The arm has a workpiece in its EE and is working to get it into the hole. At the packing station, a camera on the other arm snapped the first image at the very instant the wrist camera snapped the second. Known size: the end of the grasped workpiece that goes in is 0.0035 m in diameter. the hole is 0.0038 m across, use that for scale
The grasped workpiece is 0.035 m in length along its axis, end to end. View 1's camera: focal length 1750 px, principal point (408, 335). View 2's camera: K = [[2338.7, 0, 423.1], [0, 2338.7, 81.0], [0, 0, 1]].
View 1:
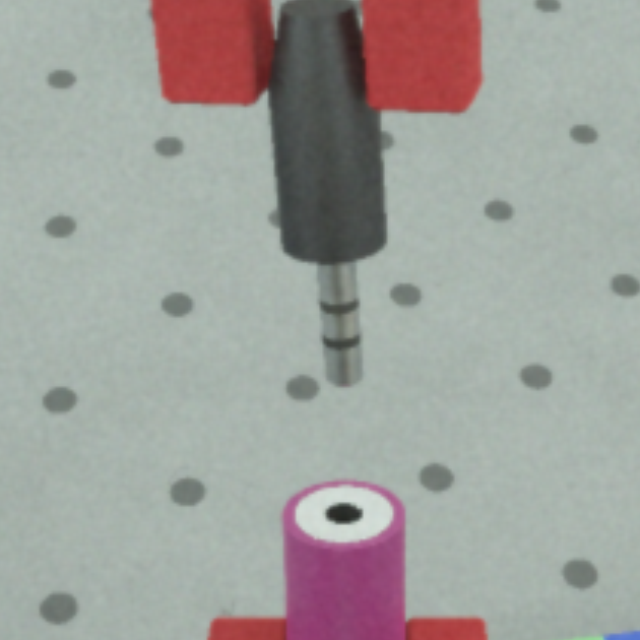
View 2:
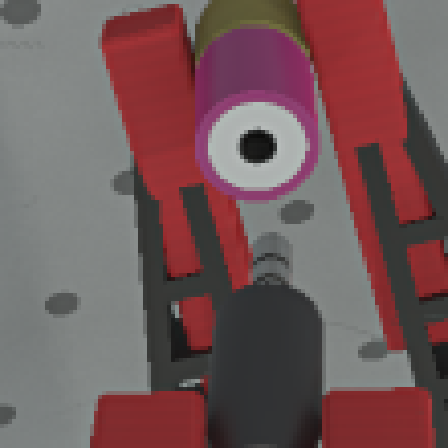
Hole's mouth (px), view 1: (343, 513)
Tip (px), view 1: (344, 381)
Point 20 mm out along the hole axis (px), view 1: (340, 330)
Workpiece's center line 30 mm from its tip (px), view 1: (321, 66)
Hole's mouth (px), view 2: (257, 146)
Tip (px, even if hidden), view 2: (271, 246)
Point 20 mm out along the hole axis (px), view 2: (262, 249)
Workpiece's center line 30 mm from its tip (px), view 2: (263, 438)
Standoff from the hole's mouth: 16 mm
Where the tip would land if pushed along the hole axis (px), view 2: (266, 165)
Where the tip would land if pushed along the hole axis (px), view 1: (347, 526)
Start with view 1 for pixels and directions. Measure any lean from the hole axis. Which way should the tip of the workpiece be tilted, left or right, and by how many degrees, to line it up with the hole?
Left, 3 degrees
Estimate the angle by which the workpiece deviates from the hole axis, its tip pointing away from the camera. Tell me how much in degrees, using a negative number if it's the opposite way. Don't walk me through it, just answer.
0
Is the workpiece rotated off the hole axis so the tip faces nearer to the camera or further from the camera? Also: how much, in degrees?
0°
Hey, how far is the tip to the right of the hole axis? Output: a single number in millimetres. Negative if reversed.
0
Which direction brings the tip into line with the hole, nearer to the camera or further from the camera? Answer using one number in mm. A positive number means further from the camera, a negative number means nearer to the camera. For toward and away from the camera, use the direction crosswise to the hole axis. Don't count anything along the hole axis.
2
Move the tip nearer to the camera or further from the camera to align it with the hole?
Further
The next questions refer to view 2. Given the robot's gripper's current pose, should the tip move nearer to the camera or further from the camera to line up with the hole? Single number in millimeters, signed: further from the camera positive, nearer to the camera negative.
-2
